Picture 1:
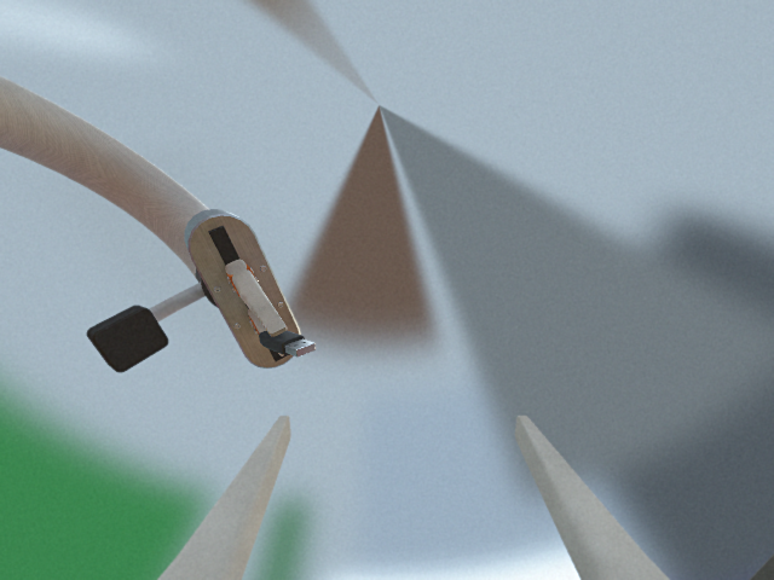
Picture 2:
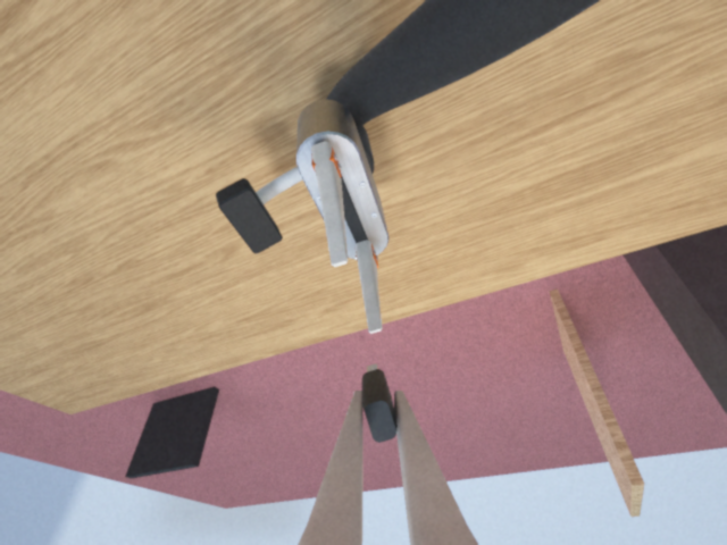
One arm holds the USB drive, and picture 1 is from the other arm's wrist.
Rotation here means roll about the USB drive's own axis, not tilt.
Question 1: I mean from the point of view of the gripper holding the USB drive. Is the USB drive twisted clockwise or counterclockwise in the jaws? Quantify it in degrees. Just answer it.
counterclockwise, 17.3°
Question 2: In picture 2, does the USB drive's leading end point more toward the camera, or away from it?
away
